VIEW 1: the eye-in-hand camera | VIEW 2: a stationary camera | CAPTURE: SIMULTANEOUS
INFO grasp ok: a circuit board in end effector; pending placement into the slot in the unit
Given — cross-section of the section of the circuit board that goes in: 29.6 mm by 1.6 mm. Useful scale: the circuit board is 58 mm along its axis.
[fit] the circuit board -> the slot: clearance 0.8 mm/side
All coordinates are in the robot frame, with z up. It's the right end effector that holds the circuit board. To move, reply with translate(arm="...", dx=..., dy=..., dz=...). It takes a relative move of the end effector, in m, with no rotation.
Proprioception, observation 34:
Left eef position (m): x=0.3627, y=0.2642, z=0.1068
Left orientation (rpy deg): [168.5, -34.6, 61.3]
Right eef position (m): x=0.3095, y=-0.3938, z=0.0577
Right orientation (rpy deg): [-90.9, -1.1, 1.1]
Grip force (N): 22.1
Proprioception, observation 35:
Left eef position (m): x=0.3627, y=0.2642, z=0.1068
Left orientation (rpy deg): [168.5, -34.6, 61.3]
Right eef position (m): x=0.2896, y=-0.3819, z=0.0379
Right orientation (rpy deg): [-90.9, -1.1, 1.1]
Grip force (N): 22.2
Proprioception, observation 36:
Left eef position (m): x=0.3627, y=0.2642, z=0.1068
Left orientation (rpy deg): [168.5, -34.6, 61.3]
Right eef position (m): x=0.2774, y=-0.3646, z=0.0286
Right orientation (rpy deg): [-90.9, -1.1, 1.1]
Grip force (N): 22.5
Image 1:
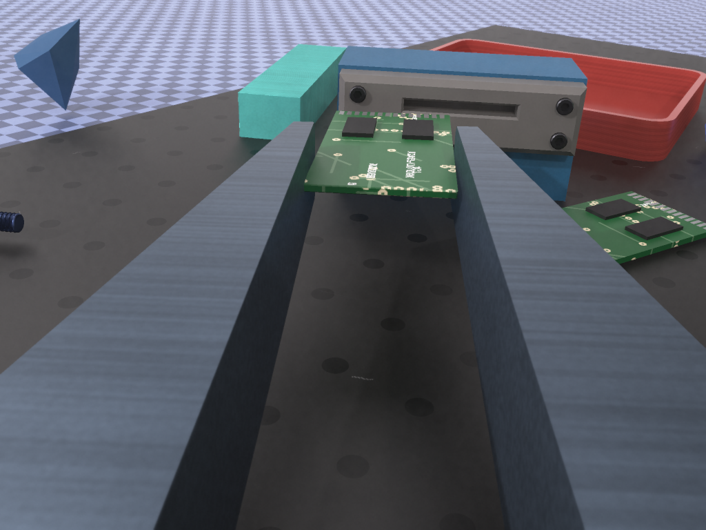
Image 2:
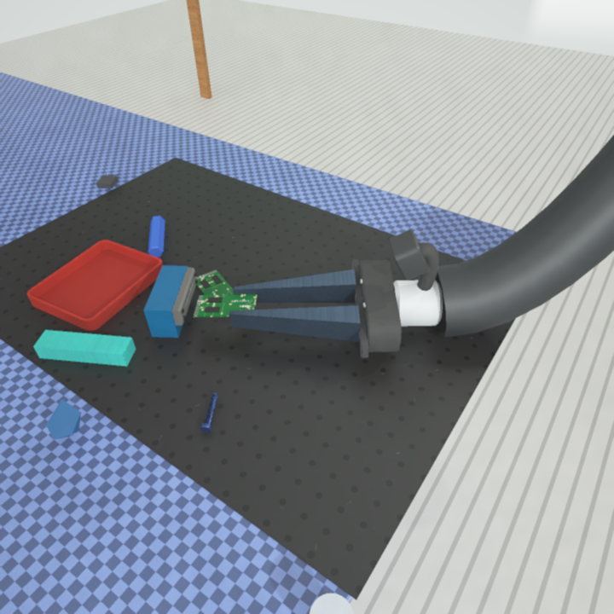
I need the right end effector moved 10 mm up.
translate(arm="right", dx=0.0000, dy=0.0000, dz=0.0100)
